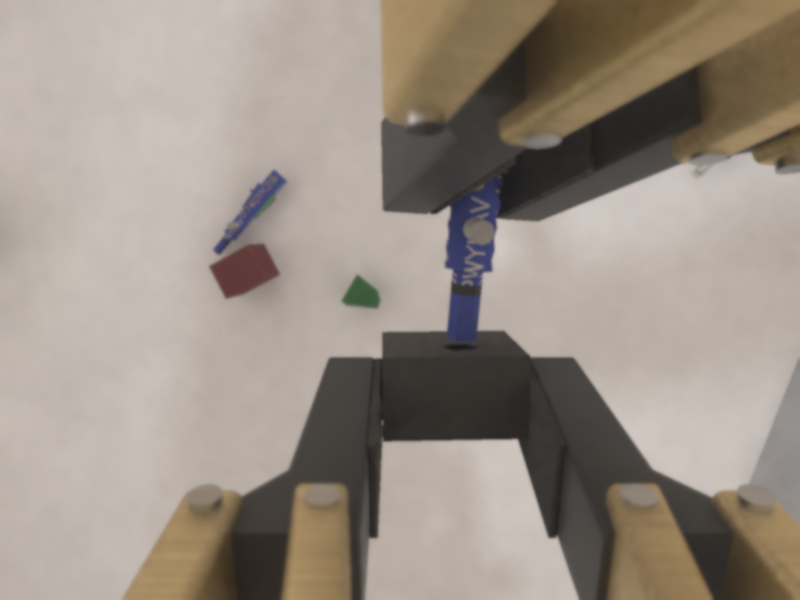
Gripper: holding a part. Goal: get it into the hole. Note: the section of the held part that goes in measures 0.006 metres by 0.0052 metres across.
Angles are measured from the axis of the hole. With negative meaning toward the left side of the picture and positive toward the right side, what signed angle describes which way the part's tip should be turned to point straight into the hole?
+5°

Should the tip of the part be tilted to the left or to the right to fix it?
The tip should be tilted to the right.

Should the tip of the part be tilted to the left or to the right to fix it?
The tip should be tilted to the right.
